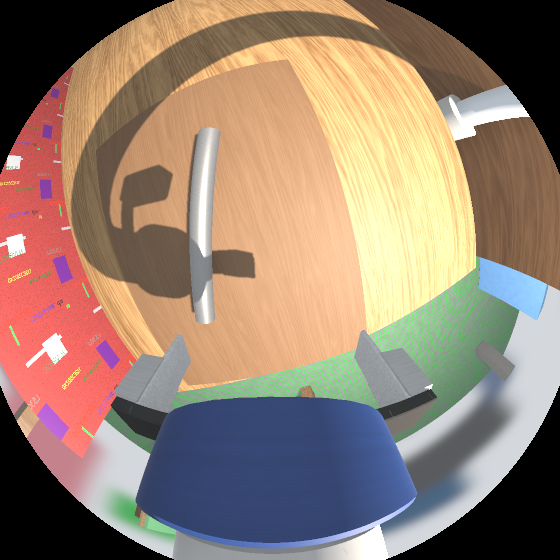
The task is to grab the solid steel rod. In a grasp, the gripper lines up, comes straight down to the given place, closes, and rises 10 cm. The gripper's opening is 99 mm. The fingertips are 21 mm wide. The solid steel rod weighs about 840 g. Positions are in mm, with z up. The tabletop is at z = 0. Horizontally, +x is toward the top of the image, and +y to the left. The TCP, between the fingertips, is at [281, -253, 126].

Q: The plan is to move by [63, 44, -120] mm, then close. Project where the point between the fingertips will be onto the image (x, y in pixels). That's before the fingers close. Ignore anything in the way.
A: [229, 226]

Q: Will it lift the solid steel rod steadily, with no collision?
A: Yes
